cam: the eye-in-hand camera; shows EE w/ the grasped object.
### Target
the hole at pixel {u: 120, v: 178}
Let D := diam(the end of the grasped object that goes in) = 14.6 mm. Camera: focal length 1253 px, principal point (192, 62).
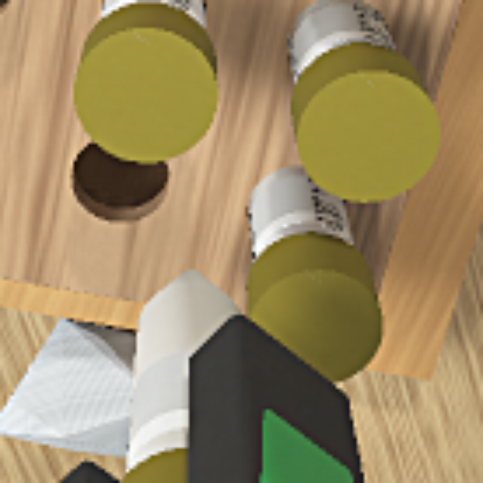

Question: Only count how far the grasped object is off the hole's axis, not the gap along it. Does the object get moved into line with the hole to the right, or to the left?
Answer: left

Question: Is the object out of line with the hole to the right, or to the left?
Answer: right

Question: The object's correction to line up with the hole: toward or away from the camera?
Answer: Toward

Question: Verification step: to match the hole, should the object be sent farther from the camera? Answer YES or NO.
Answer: NO
